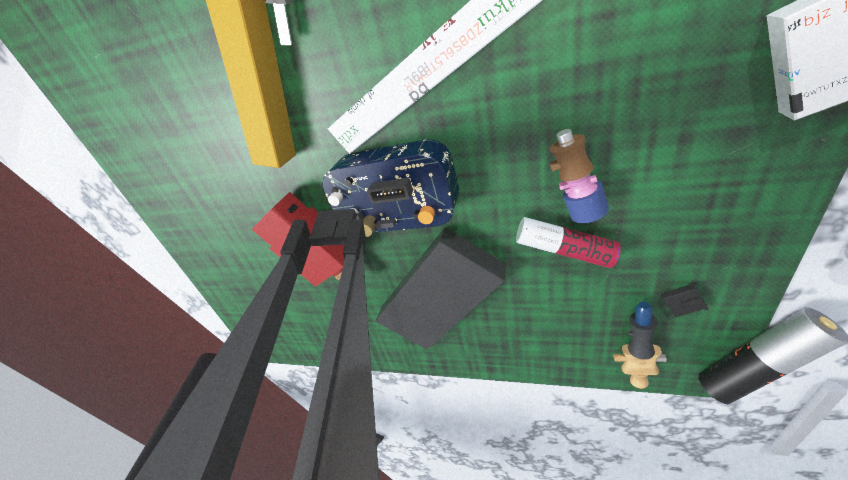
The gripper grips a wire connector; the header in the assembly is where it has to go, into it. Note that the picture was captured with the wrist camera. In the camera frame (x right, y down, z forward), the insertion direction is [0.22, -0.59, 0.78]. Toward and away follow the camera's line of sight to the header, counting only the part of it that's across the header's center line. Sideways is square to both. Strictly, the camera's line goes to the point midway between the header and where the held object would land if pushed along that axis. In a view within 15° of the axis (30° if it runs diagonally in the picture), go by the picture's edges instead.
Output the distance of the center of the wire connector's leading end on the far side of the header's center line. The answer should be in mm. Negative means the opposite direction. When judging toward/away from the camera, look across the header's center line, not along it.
11.7

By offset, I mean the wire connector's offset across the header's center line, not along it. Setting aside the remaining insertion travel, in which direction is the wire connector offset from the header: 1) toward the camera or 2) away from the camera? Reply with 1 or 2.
2

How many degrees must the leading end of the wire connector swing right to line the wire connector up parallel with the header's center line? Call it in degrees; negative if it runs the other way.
16

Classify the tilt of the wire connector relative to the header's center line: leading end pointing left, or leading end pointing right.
left

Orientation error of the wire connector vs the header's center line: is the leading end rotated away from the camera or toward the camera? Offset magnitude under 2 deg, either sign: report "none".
toward

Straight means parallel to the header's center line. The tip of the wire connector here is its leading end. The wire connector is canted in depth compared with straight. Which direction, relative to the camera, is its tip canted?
Toward the camera

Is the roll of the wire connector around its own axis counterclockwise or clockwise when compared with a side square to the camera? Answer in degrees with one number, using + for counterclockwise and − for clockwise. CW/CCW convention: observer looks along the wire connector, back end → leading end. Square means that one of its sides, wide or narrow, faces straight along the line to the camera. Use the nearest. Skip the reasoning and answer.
29

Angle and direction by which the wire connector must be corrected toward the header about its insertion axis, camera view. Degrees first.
9° counterclockwise

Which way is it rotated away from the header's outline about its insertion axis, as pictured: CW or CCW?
CW

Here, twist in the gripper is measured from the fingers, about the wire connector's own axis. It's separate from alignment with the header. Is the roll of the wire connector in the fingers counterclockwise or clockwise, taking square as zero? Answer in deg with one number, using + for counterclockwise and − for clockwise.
8

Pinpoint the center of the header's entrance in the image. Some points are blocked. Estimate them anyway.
x=387, y=194

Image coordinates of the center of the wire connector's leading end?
x=337, y=213

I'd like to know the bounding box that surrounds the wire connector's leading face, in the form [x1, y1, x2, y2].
[318, 208, 357, 217]

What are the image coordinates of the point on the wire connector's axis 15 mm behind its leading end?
x=330, y=239

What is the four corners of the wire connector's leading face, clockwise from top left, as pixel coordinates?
x=318, y=210, x=354, y=208, x=357, y=215, x=321, y=217

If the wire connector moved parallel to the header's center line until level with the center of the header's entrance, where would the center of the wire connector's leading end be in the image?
x=352, y=193
